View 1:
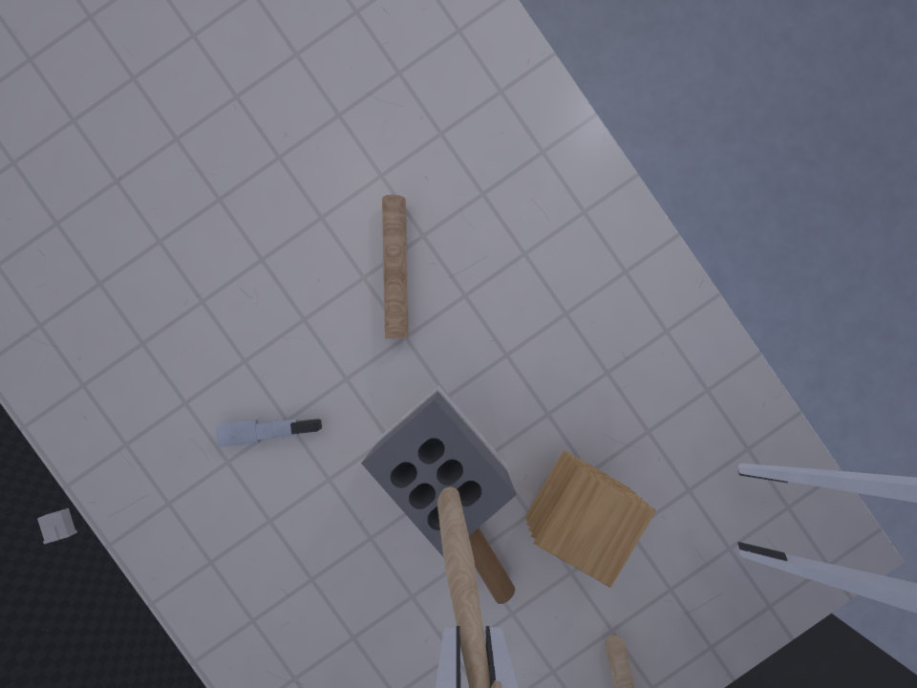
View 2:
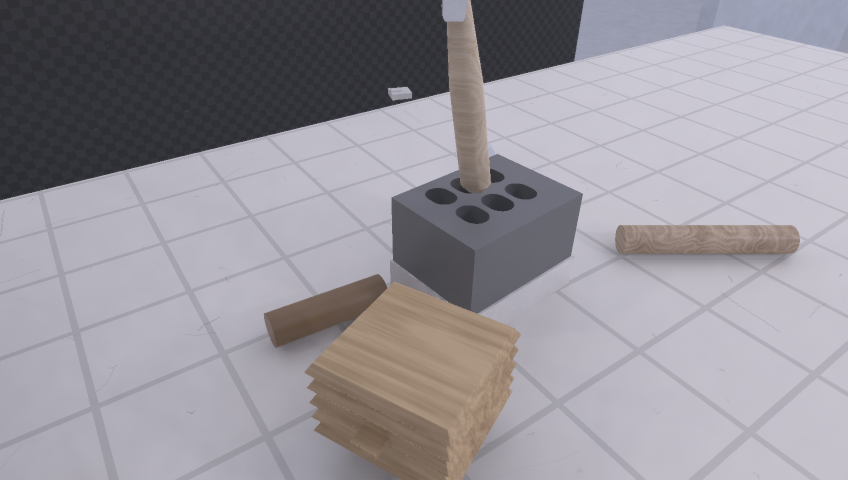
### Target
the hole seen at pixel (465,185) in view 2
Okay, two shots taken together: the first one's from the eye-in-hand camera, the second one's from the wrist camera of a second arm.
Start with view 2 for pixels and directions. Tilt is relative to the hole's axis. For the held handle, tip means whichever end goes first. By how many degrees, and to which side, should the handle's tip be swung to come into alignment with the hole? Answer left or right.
8 degrees, left
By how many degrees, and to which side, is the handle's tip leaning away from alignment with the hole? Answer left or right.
8 degrees, right
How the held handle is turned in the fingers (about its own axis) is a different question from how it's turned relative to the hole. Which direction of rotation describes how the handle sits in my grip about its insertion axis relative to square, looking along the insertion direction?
Clockwise
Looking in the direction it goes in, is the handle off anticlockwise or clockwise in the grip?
clockwise
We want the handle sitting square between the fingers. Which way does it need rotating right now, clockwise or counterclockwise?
It needs rotating counterclockwise, by 26°.
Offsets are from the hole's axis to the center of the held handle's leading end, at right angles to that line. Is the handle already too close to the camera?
Yes
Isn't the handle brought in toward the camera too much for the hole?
Yes
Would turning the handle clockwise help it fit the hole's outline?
Yes.
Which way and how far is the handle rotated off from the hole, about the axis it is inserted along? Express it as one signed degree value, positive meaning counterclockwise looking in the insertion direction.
+24°
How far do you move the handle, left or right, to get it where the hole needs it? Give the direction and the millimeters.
5.2 mm left
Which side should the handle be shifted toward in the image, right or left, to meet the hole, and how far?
Left, 5.2 mm
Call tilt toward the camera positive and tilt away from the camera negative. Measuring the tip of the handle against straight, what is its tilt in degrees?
-8°
